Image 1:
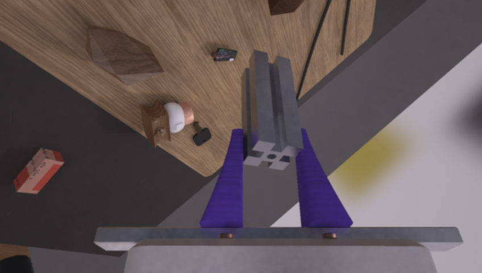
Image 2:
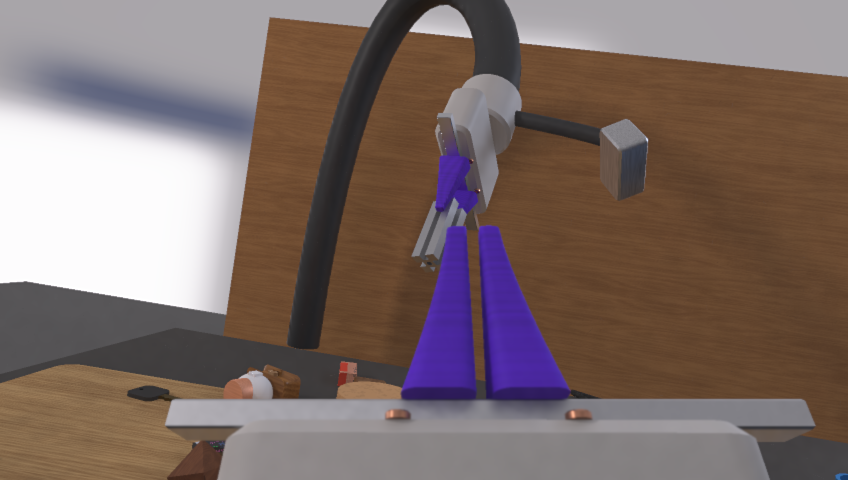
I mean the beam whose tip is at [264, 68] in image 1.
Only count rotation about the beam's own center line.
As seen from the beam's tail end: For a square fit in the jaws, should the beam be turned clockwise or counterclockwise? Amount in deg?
Counterclockwise, 20°
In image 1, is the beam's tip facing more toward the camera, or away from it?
Away
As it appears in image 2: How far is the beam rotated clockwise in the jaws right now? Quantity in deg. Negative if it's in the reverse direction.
-20
